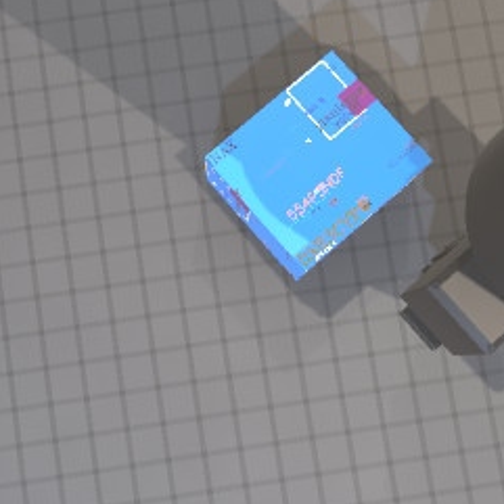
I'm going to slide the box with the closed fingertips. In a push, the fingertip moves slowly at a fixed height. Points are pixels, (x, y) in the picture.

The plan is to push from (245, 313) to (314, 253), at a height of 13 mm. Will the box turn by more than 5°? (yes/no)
yes
